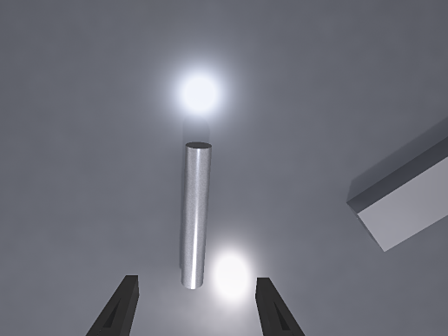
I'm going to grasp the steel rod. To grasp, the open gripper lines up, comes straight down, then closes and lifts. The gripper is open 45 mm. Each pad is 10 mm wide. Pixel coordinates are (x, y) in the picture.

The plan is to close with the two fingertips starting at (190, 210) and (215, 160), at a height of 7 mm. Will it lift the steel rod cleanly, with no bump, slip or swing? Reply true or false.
false
